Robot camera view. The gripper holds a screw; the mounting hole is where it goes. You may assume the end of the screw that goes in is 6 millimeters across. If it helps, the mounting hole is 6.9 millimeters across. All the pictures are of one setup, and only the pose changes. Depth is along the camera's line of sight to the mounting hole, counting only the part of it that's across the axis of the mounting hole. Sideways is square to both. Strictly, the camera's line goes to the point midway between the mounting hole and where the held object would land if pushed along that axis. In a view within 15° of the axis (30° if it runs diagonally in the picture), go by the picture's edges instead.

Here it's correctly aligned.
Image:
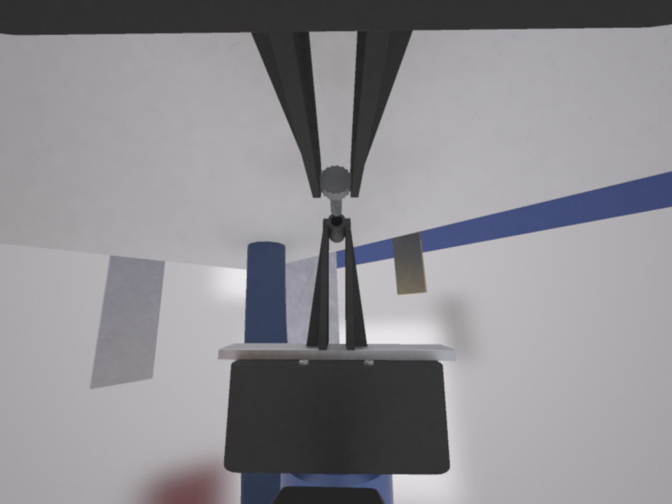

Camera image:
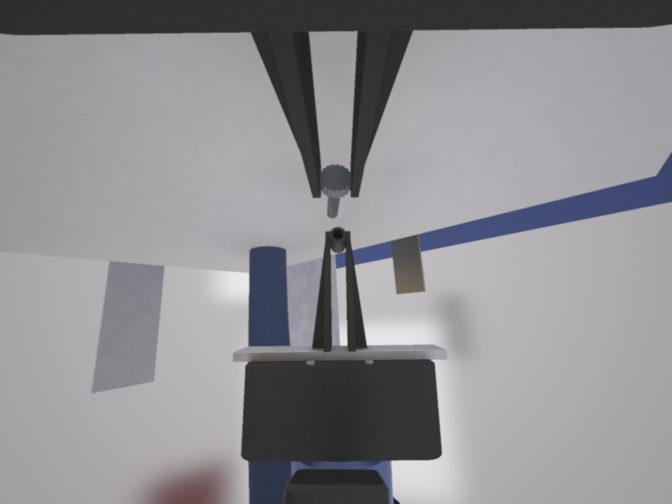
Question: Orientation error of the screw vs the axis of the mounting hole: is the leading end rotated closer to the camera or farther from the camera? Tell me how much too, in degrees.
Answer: closer, 4.6°
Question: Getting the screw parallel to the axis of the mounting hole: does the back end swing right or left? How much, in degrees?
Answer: left, 4.5°
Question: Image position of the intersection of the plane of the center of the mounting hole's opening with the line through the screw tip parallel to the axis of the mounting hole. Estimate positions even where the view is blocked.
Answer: (333, 234)
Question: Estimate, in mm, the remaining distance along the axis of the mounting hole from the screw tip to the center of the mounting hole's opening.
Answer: 30 mm

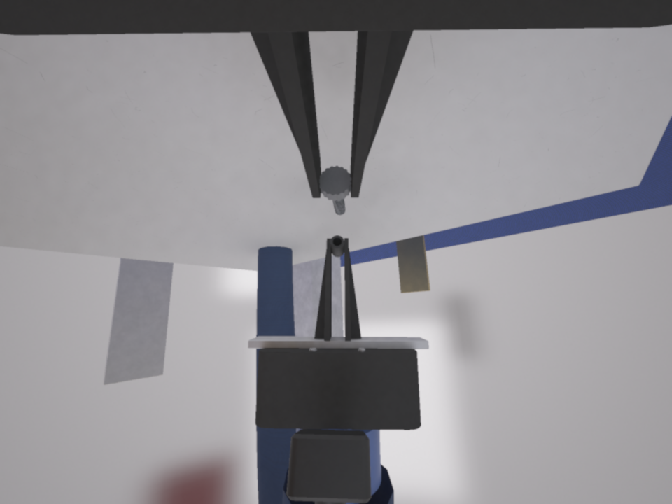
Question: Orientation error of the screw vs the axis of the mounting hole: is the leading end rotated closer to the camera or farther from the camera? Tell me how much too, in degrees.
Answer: farther, 1.3°
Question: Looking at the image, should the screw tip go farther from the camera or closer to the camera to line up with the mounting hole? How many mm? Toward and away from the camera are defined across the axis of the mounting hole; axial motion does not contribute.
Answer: farther, 3 mm
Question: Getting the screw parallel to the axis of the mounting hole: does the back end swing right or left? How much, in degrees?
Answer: right, 3.4°
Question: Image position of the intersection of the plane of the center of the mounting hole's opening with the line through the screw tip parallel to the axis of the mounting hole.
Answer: (341, 245)
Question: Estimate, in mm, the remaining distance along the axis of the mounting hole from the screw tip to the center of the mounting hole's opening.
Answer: 60 mm

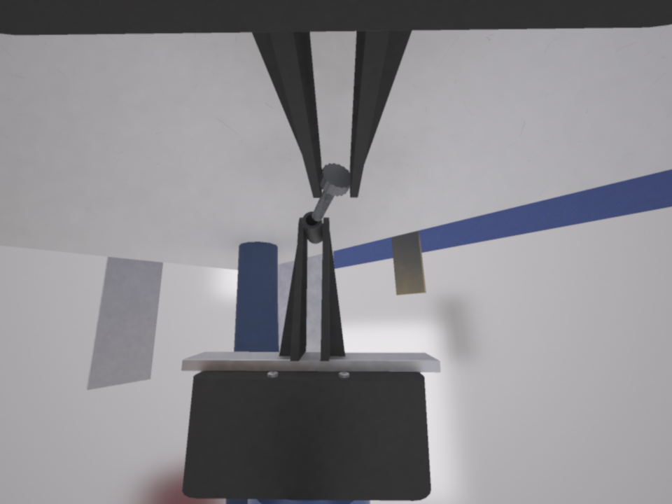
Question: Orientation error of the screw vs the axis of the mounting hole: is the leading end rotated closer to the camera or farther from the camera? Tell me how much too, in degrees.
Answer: closer, 7.8°
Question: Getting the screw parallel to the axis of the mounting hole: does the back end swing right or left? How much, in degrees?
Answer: left, 23.3°
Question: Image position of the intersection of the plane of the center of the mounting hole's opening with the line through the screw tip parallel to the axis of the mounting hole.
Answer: (317, 219)
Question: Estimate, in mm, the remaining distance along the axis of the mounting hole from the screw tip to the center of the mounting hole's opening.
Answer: 3 mm

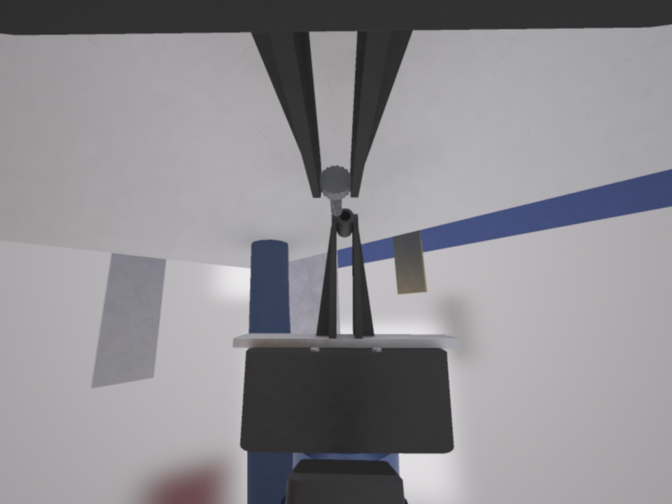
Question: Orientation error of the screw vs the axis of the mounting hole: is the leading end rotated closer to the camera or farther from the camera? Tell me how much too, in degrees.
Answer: 0.0°
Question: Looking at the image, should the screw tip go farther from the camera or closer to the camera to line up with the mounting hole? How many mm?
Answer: farther, 6 mm
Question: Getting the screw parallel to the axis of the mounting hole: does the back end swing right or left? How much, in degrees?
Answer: 0.0°
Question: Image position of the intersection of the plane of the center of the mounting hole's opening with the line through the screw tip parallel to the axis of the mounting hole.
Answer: (336, 224)
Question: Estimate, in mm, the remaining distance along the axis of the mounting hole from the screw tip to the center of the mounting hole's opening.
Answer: 18 mm

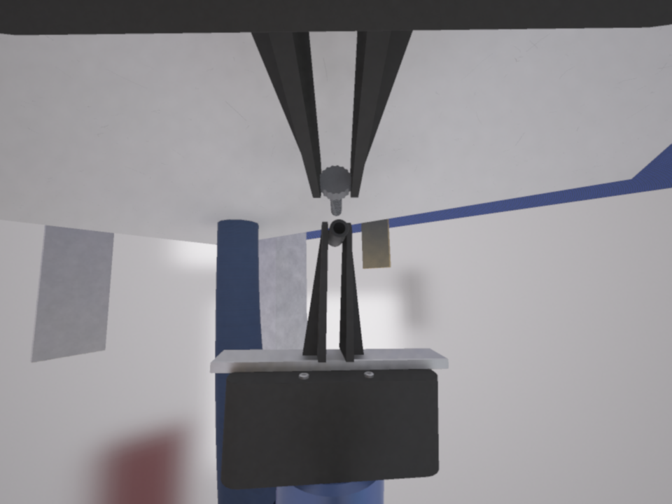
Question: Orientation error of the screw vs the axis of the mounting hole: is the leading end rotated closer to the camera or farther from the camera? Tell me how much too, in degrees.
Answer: closer, 3.1°
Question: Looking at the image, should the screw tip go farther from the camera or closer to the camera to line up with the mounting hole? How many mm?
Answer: closer, 7 mm
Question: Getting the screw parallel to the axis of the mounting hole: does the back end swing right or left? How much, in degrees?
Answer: right, 9.1°
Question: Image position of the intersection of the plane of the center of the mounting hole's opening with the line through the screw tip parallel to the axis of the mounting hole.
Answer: (335, 214)
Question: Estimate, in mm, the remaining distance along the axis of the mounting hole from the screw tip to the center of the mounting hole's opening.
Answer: 4 mm

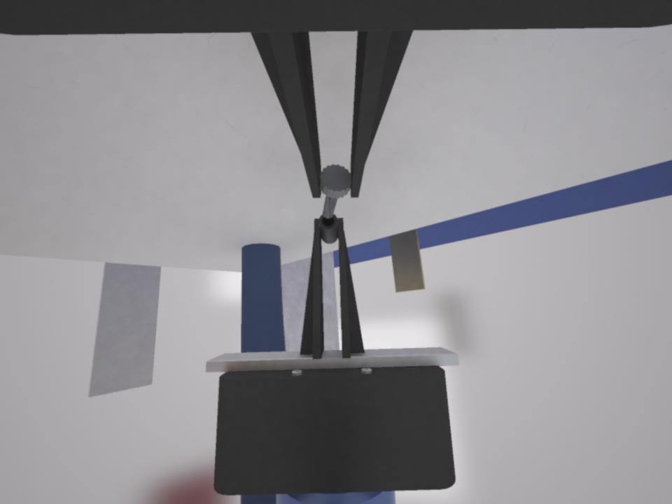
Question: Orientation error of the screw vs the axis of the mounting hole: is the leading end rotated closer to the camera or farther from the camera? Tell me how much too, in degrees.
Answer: closer, 3.7°
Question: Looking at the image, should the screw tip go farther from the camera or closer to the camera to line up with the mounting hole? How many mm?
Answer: closer, 2 mm
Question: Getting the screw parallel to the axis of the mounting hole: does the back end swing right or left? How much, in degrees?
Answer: left, 9.5°
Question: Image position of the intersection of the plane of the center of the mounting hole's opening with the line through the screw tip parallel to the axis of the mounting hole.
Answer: (328, 217)
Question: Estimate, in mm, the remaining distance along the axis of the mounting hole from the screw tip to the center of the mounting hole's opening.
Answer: 4 mm
